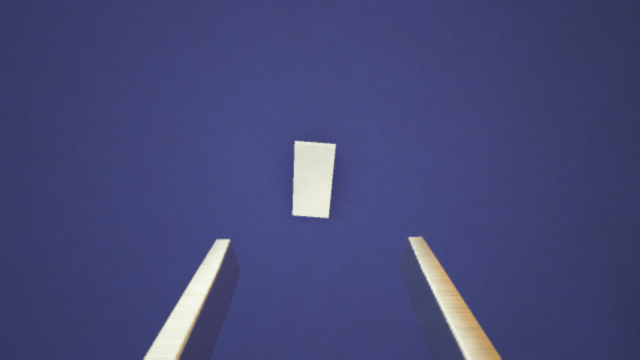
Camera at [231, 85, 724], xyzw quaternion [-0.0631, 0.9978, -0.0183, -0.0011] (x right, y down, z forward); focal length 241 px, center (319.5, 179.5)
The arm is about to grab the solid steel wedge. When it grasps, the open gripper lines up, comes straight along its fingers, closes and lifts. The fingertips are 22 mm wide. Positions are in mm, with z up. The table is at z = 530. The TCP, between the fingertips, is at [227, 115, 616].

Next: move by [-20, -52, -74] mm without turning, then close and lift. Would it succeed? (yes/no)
no

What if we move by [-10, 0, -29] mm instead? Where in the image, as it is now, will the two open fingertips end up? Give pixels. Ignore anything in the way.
[272, 244] and [403, 242]

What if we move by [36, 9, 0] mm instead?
[153, 266] and [320, 264]

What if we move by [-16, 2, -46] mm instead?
[286, 243] and [403, 241]

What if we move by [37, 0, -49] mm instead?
[205, 228] and [319, 226]
